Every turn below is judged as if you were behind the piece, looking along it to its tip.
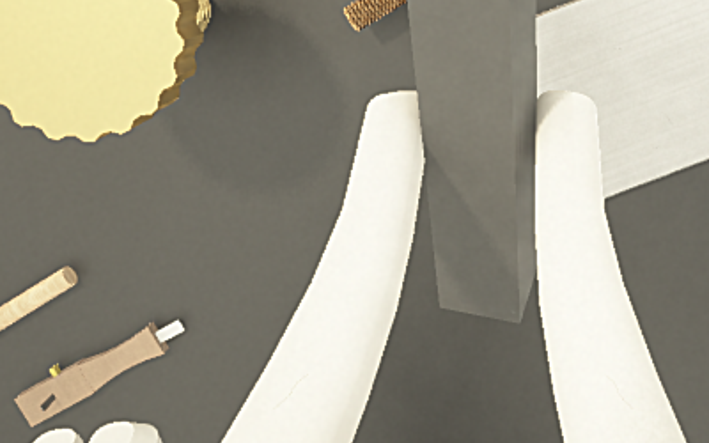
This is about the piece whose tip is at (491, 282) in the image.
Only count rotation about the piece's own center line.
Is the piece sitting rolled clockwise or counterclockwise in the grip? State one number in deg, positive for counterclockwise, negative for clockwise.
-13
